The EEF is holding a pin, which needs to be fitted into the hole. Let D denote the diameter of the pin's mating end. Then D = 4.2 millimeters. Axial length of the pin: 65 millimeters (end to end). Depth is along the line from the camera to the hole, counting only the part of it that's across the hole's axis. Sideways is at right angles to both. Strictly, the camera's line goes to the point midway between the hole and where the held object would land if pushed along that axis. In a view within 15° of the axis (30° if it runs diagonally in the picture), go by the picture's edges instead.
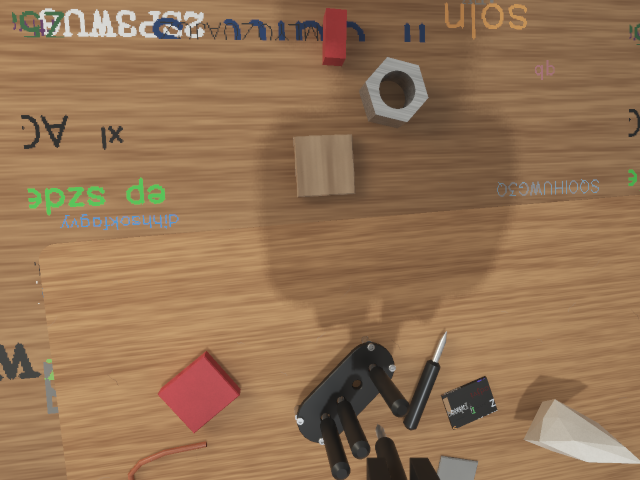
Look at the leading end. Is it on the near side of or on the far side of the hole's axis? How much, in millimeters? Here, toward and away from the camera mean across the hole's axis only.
4.3 mm to the far side
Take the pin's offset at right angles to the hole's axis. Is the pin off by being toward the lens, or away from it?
Away from the lens, 4.3 mm.
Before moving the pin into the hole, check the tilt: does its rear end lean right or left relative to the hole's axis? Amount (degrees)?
5° left
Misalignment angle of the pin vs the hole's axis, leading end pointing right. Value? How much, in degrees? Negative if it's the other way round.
5
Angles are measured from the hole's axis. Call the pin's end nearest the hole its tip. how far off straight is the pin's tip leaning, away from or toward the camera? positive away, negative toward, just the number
+7°
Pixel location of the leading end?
[377, 424]
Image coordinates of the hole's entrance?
[357, 385]
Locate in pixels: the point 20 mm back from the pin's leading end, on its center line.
[384, 444]
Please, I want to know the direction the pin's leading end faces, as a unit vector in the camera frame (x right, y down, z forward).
[0.00, 0.00, 1.00]
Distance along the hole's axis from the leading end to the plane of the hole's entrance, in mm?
37.3 mm
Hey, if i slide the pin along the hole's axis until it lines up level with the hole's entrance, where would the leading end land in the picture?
[360, 391]
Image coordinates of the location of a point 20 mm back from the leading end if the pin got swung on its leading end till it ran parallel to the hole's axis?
[390, 447]
